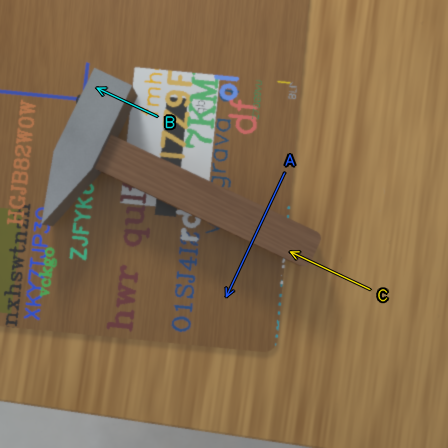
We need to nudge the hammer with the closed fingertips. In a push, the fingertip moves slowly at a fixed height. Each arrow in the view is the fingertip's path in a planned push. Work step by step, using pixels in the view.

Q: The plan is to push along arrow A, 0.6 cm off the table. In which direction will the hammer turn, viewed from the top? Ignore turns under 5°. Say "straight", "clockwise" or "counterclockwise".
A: Center of mass: [99, 144]
Path: [284, 172] to [226, 296]
Looking along the push, its line passes 12.1 cm left of the center of mass.
Pushing on the left turns it clockwise.
Answer: clockwise
